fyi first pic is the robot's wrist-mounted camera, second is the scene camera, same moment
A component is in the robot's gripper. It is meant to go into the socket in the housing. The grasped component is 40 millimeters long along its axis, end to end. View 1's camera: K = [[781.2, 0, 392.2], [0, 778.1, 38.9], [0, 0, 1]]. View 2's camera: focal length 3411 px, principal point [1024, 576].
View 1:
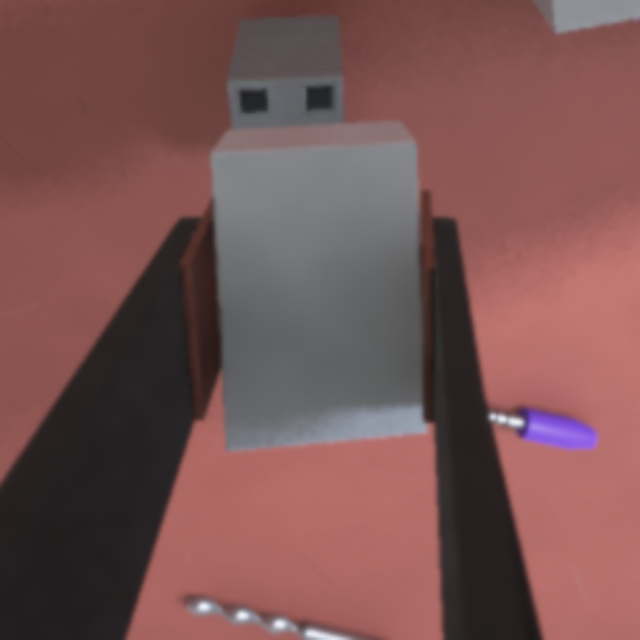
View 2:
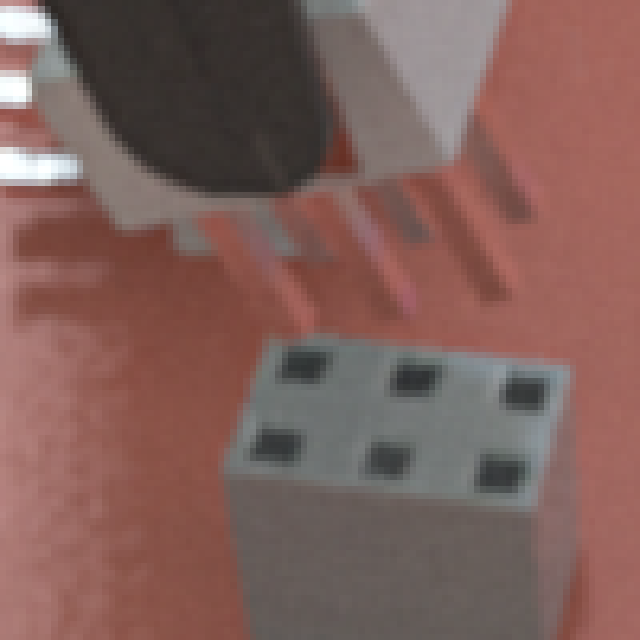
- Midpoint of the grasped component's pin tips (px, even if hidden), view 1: [318, 213]
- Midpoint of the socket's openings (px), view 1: [290, 155]
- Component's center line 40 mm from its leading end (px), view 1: [321, 295]
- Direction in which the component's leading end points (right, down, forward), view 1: [-0.10, -0.03, 0.99]
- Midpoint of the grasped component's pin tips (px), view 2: [412, 270]
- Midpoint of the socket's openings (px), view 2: [399, 414]
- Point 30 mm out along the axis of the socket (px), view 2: [378, 208]
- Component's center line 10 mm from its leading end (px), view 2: [368, 199]
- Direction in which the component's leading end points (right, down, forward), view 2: [0.33, 0.66, 0.67]
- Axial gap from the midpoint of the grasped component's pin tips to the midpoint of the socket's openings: 17 mm
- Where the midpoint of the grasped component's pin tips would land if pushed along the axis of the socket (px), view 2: [423, 380]
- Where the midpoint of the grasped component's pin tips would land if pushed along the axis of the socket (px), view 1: [318, 160]
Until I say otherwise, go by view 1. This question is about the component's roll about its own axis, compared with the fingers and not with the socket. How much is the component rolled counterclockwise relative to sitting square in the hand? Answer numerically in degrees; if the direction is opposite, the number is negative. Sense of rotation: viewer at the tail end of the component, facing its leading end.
2
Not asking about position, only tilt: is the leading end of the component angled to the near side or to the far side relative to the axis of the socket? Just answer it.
Far side
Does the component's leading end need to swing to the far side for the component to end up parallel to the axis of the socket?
No
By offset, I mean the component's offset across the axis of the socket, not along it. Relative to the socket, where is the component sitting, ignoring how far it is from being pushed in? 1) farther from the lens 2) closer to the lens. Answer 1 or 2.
1
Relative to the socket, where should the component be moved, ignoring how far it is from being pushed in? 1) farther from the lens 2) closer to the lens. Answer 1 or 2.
2
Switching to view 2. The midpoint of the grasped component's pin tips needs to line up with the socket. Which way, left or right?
Left
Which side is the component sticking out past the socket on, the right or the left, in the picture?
right
